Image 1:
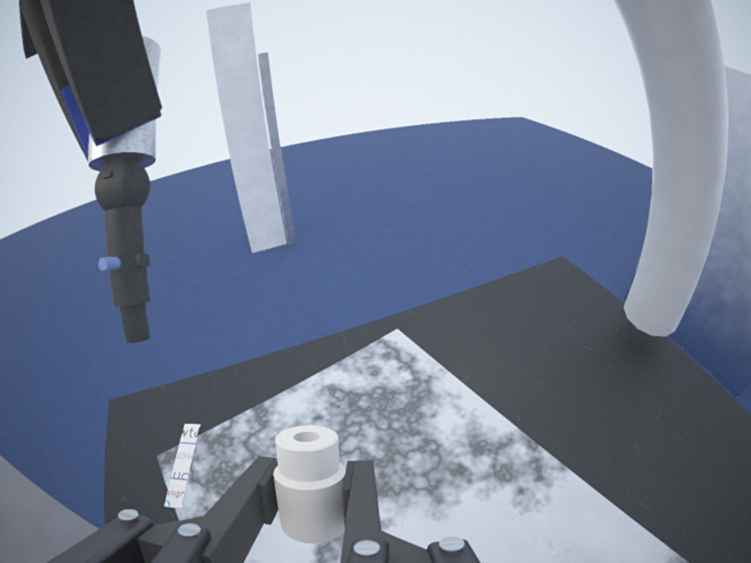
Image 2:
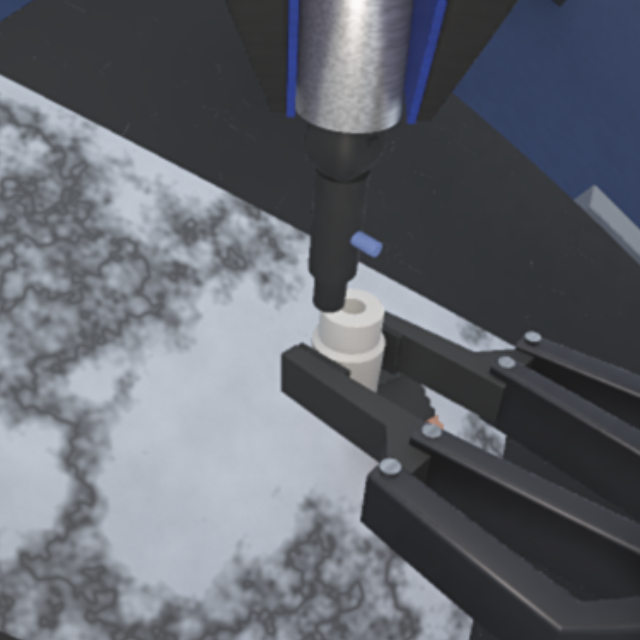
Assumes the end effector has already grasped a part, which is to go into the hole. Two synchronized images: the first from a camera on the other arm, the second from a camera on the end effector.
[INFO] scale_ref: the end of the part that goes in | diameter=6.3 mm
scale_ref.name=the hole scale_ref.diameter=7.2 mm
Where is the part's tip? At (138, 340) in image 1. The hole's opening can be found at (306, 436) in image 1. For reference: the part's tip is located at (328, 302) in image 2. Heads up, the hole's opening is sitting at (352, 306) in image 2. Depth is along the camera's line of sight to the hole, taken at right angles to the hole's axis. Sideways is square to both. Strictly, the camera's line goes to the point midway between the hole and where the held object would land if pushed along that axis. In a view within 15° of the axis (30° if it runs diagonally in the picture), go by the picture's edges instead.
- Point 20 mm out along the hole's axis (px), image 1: (301, 365)
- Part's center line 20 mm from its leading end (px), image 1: (126, 253)
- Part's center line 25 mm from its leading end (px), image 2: (340, 192)
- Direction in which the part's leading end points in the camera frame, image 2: [0.01, 0.80, 0.60]
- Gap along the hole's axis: 29.0 mm
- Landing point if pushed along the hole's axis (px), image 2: (316, 410)
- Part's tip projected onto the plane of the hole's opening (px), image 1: (154, 455)
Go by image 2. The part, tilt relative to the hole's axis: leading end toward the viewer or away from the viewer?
Away
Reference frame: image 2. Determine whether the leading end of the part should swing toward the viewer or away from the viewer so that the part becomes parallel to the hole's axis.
Toward
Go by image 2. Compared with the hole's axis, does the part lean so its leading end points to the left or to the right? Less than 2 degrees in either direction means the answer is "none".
none
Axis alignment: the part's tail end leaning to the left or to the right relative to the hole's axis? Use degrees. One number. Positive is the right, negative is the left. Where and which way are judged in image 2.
0.8
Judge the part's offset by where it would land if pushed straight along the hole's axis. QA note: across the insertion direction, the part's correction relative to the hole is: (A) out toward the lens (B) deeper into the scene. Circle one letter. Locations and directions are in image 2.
B
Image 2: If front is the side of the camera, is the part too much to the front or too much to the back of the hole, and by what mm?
Too much to the front, 40.1 mm.
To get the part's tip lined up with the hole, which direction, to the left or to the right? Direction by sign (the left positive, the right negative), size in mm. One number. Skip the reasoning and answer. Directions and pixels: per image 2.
-5.4
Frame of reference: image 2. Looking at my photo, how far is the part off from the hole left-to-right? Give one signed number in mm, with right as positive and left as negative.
-5.4 mm
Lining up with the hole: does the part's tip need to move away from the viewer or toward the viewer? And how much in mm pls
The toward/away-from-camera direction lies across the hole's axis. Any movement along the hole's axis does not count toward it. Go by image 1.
4.1 mm away
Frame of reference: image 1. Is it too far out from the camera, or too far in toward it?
Too far in toward the camera, 4.1 mm.
